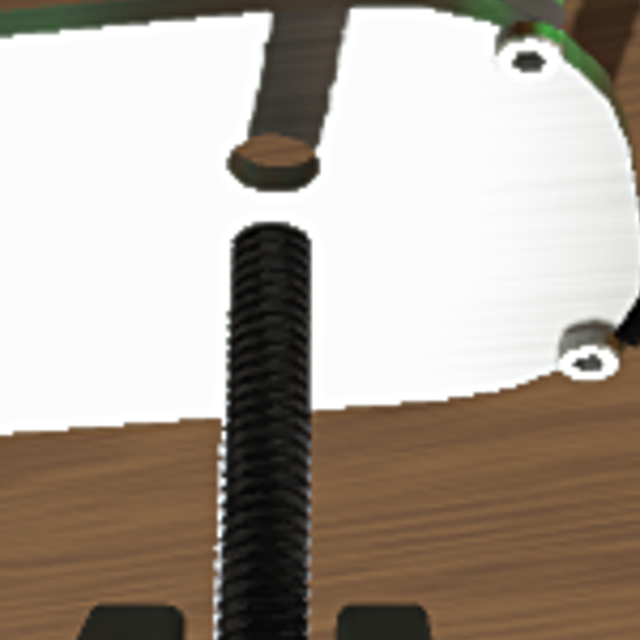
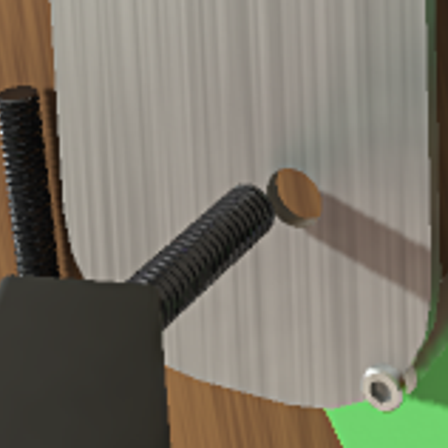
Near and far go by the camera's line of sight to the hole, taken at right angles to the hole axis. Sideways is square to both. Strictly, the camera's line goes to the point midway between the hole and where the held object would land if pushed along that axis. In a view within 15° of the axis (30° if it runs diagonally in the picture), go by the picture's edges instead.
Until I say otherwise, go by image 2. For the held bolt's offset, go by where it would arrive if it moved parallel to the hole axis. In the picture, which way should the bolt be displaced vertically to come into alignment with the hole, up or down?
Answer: Down

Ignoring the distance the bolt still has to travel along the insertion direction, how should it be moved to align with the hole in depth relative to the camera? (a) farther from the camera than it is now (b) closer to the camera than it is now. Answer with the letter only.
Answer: b

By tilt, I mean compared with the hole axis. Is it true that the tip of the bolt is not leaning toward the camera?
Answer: No

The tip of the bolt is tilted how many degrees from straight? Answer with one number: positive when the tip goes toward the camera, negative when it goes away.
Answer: +2°
